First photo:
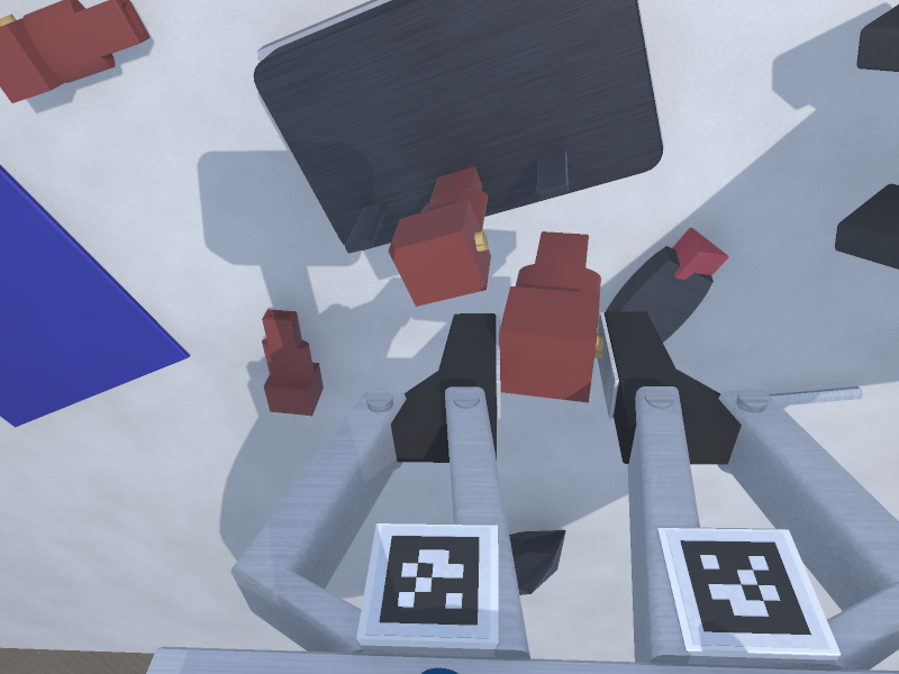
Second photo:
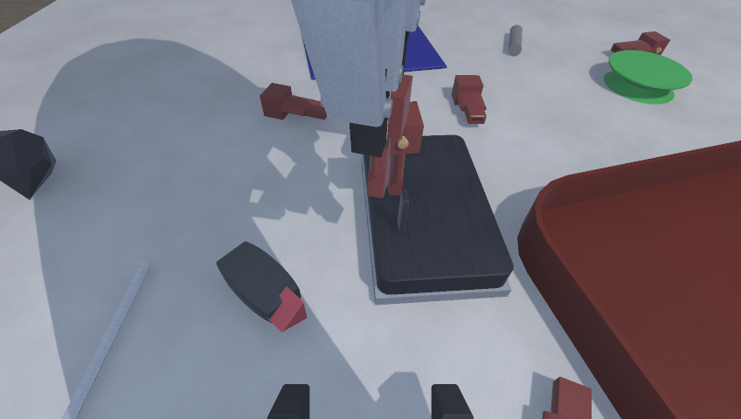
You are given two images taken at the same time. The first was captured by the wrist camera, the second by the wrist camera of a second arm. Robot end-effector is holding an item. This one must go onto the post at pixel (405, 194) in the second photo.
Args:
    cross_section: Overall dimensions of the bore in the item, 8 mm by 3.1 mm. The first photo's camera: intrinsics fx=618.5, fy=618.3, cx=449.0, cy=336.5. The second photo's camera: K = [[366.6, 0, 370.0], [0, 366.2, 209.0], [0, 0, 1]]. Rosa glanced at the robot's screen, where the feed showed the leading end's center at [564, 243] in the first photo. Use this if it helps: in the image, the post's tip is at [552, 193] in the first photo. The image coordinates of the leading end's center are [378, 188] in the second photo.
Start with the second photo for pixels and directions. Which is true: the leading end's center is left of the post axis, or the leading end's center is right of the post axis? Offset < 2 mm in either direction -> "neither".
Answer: Left

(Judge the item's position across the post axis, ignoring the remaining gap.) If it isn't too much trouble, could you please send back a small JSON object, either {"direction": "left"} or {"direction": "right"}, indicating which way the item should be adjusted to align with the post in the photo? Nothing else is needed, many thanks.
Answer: {"direction": "right"}

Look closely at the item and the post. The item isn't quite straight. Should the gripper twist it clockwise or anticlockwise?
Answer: anticlockwise

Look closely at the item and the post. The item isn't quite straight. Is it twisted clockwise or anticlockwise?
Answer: clockwise

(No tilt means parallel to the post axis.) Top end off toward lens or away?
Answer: away

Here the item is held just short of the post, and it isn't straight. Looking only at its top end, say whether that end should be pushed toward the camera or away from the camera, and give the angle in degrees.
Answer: Toward the camera, 6°

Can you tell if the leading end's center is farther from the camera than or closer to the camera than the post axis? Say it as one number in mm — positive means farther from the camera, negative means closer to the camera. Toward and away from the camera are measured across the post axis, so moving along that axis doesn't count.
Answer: -2

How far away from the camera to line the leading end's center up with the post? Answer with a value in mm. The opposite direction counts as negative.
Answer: 2

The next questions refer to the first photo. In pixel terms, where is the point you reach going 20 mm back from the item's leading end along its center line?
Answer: [556, 291]

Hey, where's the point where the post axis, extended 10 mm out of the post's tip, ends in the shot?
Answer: [552, 213]

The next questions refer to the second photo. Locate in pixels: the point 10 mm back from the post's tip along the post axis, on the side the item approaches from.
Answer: [407, 177]

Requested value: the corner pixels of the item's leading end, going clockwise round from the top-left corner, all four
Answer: [373, 178], [388, 181], [382, 198], [367, 195]

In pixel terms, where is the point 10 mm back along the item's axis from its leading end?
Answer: [379, 169]

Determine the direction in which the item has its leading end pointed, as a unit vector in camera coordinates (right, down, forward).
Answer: [-0.03, 0.73, 0.69]

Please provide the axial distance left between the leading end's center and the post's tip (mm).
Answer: 4

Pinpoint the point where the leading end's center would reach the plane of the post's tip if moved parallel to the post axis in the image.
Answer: [377, 195]

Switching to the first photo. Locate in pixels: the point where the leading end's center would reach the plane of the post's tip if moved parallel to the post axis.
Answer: [563, 234]
